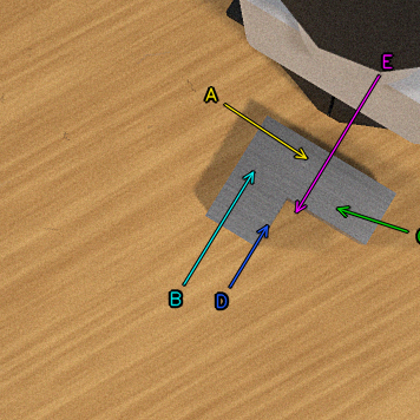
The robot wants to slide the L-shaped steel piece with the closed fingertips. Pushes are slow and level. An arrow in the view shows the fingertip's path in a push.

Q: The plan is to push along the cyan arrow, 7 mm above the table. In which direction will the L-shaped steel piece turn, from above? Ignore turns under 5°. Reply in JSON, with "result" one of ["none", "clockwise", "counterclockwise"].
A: {"result": "clockwise"}
